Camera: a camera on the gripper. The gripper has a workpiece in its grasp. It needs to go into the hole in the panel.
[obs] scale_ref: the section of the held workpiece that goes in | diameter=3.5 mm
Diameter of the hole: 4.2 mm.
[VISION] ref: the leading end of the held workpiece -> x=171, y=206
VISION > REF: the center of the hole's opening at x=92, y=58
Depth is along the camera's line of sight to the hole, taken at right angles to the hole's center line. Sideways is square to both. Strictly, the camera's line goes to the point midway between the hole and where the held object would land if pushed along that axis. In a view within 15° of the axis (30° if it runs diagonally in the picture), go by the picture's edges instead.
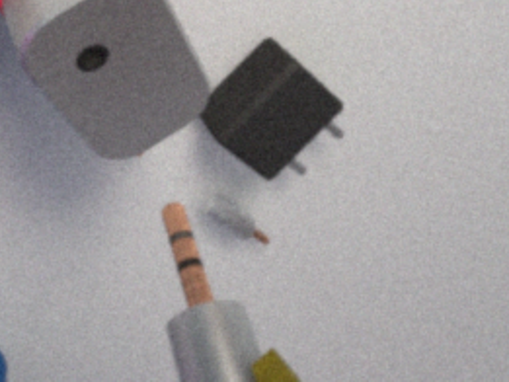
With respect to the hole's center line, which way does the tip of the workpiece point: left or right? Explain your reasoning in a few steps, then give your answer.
Tip at x=171, y=206
10 mm back along its center line: x=194, y=282
If it were straight, that would be at x=207, y=276
The difference has a component of 13.9 px left
At about 7.72 px/mm, that's 13.9 / 7.72 = 1.8 mm
Its rear end leans asin(1.8 / 10) = 10° that way, so its tip points right
Final answer: right
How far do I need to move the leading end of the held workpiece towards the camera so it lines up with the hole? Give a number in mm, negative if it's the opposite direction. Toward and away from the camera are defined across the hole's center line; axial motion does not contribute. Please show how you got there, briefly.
Tip at x=171, y=206, hole at x=92, y=58
Gap along the axis ≈ 29.4 mm
Pushed straight in, it lands at x=100, y=66
Its miss has a component of 11.3 px farther from the camera
Scale that way ≈ 3.66 px/mm
Offset = 11.3 / 3.66 = 3.1 mm
Final answer: +3.1
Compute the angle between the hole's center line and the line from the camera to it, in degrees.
47
